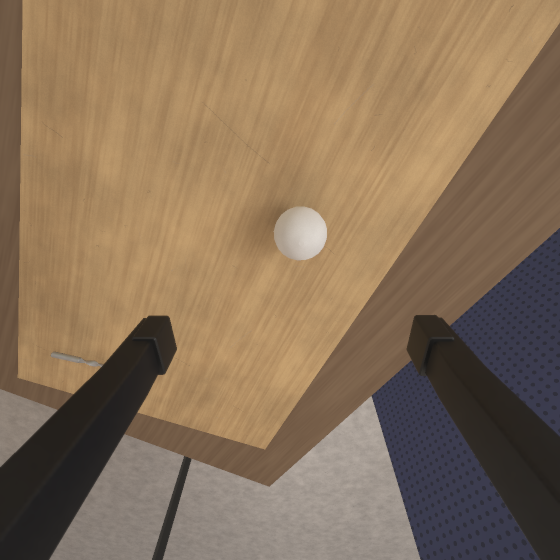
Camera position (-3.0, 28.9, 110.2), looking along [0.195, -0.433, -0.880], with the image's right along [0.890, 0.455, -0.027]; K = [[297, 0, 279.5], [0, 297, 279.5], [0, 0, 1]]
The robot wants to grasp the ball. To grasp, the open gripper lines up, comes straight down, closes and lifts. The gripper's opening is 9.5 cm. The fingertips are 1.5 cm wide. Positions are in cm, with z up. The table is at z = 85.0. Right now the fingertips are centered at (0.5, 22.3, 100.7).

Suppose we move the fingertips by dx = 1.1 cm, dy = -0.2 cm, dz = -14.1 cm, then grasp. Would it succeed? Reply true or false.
true
